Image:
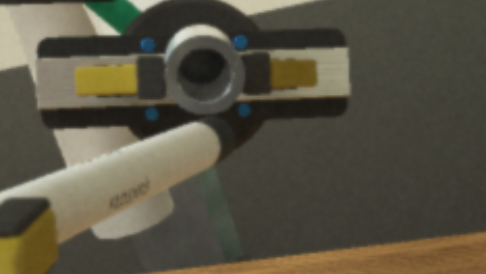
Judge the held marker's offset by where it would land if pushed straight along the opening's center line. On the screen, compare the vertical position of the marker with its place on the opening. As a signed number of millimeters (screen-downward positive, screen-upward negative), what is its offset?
+16.2 mm

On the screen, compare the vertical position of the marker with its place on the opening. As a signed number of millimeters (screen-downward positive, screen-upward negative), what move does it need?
-16.2 mm

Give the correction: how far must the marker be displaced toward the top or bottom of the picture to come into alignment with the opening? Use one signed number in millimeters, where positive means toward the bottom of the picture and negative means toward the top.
-16.2 mm

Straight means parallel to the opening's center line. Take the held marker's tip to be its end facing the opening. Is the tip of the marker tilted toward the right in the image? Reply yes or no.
yes

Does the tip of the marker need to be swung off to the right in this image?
No.

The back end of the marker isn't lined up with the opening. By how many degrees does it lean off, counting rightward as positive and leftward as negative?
-20°

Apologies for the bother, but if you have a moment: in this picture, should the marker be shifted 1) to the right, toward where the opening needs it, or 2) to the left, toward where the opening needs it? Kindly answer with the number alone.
2

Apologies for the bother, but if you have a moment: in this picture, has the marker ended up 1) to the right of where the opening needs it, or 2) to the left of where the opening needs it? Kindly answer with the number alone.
1

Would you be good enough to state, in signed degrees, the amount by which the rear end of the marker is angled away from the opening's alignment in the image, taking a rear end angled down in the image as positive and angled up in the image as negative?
-2°

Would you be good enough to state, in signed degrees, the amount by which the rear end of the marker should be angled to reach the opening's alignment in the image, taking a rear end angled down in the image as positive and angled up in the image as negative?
+2°
